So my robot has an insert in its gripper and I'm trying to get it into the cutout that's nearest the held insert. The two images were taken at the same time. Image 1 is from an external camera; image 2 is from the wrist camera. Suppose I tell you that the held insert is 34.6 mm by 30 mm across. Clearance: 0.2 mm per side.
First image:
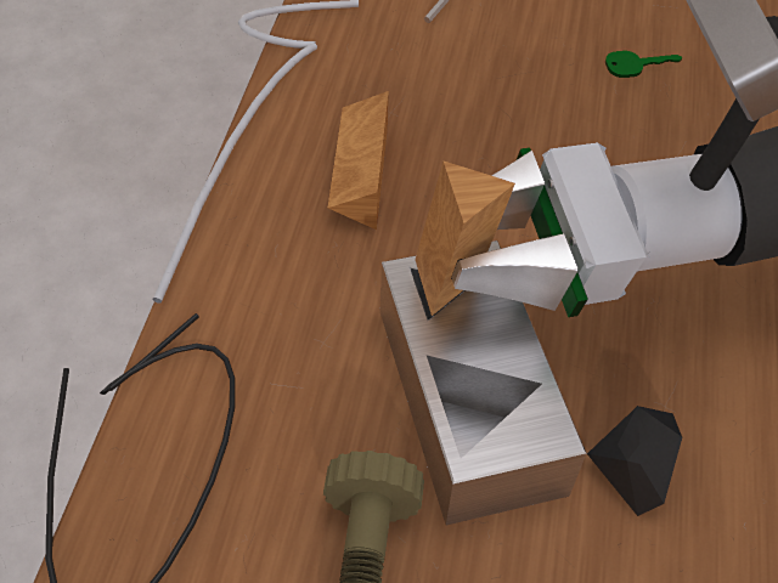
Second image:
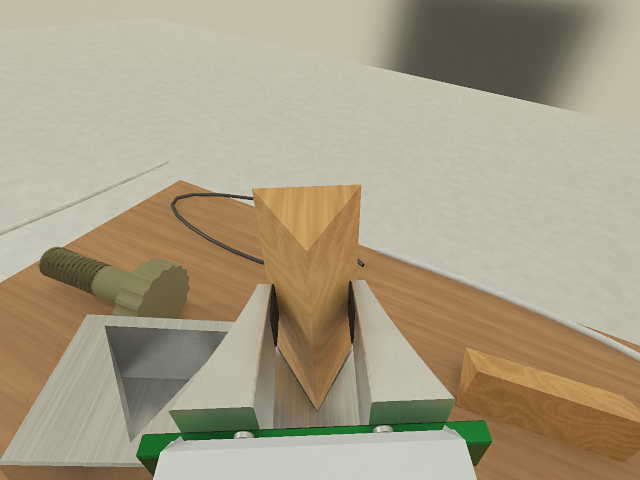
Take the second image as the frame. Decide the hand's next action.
Tilt the insert's upper end 7 degrees to the right and 5 degrees away from the viewer, pivoting on its leading end. Move the insert 1.8 mm away from the viewer. Then push it straight in.
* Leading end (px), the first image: [441, 284]
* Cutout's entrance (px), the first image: [437, 289]
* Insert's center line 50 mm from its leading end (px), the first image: [458, 233]
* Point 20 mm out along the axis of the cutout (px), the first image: [440, 266]
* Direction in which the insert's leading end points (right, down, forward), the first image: [-0.12, 0.49, 0.86]
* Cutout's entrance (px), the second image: [315, 367]
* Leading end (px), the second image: [316, 365]
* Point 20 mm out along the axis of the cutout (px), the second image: [320, 338]
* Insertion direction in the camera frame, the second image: [-0.12, 0.80, 0.58]
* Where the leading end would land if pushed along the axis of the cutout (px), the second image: [315, 370]
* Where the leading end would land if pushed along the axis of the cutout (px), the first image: [440, 288]
